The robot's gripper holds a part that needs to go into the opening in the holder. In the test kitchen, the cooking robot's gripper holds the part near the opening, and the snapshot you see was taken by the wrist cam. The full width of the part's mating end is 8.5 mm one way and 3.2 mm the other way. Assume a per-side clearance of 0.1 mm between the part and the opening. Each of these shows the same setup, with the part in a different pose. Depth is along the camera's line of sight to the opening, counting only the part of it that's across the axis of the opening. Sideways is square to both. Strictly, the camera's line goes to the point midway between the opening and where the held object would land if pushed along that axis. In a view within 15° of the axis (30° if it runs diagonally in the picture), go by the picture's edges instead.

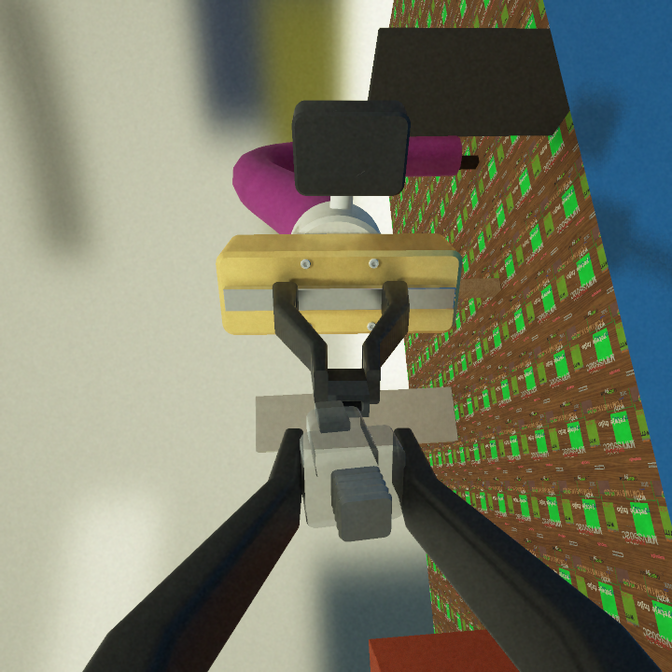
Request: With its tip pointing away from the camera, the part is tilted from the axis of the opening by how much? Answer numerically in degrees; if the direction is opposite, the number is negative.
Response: 0
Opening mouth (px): [348, 406]

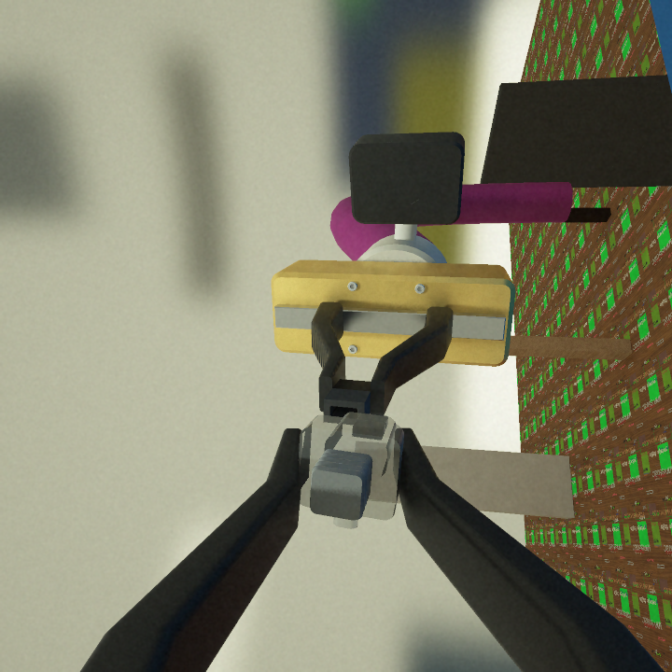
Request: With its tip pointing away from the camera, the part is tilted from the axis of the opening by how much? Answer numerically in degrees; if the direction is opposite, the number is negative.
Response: 4
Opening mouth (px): [343, 412]

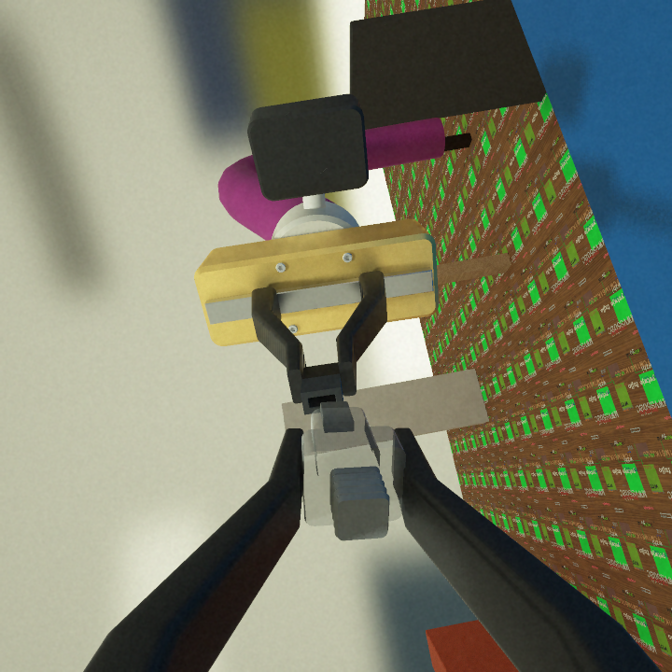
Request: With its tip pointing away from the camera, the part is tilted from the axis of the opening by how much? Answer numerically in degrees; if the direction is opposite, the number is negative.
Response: 0
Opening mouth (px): [322, 401]

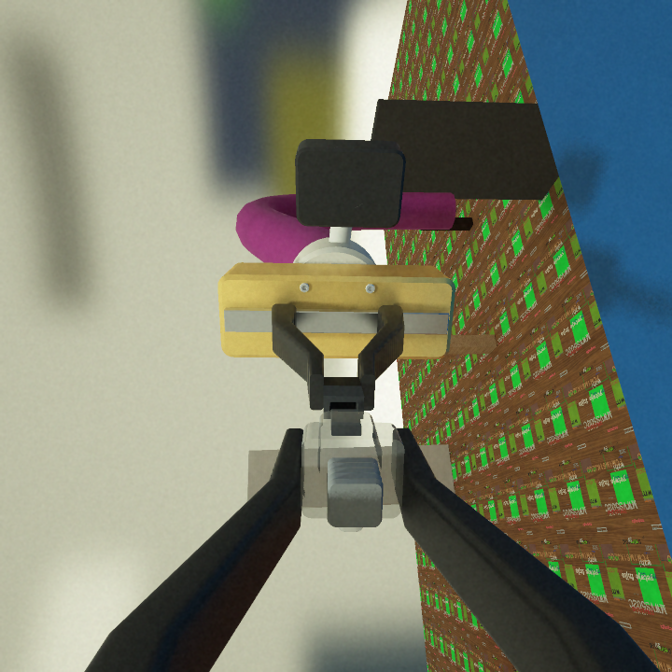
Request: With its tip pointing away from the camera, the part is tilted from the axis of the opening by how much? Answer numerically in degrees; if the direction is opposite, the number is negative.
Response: 0
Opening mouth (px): [343, 407]

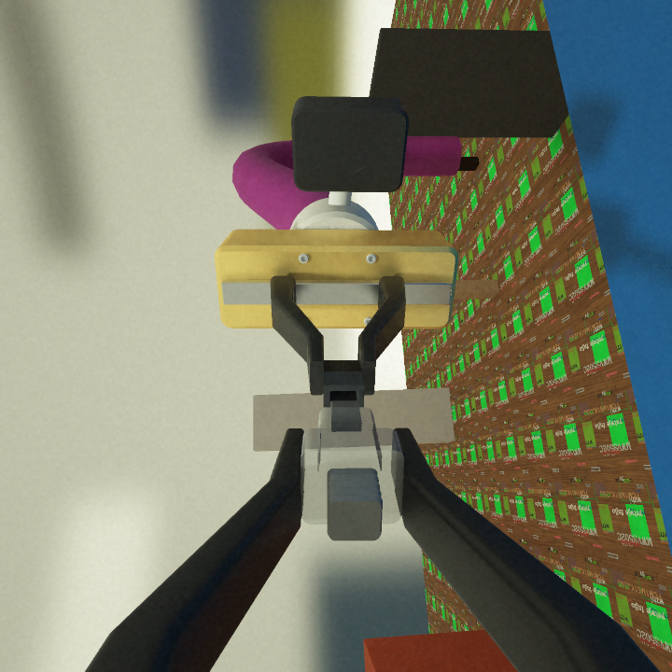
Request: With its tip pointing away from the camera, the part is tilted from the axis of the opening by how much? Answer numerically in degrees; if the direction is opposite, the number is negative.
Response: 0
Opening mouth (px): [343, 396]
